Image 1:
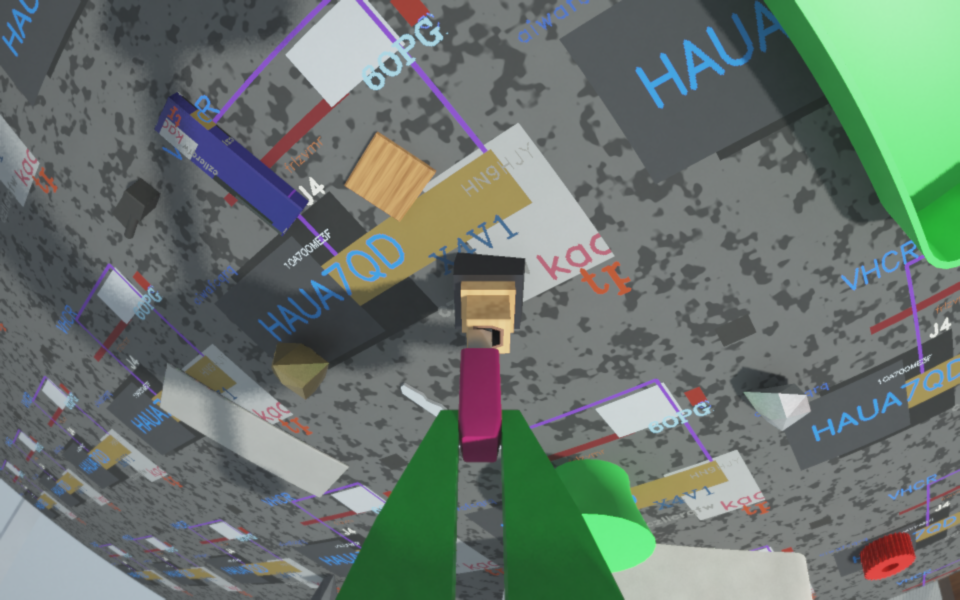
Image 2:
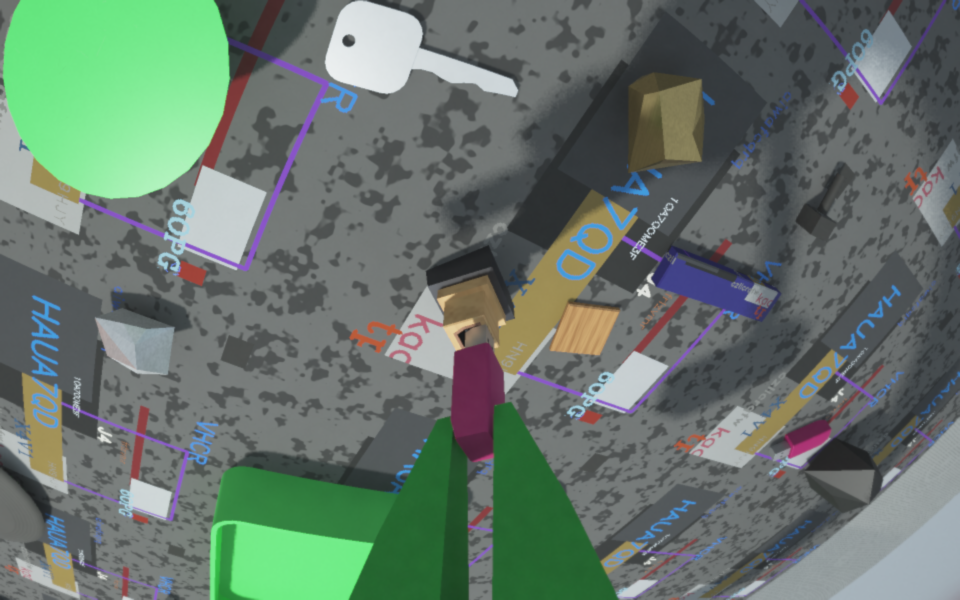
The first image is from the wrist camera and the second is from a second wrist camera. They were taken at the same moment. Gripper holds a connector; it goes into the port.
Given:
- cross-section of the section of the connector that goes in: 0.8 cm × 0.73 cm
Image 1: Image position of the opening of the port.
[488, 337]
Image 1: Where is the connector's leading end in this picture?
[480, 338]
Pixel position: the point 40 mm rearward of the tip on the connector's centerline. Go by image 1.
[480, 438]
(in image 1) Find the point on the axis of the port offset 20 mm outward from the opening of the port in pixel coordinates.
[489, 383]
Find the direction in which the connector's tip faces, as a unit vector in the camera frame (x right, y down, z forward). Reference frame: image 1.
[0.00, -0.62, 0.79]
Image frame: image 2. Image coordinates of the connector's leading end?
[479, 335]
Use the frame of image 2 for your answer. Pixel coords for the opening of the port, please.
[471, 337]
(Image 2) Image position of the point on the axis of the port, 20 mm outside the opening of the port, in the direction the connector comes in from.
[470, 383]
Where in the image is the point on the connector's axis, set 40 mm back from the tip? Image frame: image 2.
[479, 435]
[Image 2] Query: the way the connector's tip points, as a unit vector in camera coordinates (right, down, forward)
[0.00, -0.62, 0.79]
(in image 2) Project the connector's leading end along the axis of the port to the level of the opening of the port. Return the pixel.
[479, 335]
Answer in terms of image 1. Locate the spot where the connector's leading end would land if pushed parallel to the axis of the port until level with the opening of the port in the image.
[480, 337]
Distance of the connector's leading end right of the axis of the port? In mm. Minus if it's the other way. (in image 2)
2.5
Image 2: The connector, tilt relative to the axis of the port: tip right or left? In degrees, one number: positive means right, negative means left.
0
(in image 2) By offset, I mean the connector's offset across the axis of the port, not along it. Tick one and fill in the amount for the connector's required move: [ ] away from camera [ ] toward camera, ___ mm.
Away from camera, 1.1 mm
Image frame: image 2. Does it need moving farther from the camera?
Yes.
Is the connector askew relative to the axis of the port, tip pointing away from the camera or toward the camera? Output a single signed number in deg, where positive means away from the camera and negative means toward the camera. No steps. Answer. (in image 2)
0
